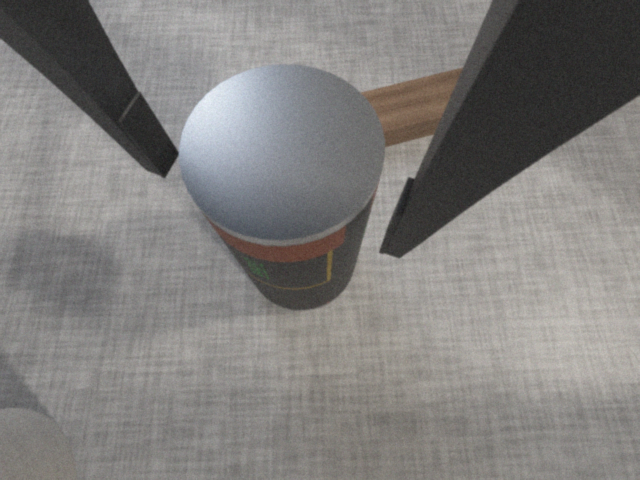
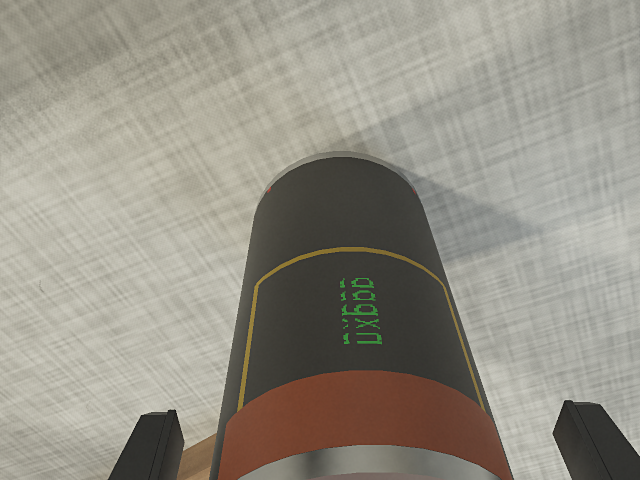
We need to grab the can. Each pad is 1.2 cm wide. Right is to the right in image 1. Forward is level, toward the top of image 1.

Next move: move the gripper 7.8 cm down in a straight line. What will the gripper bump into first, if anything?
Nothing
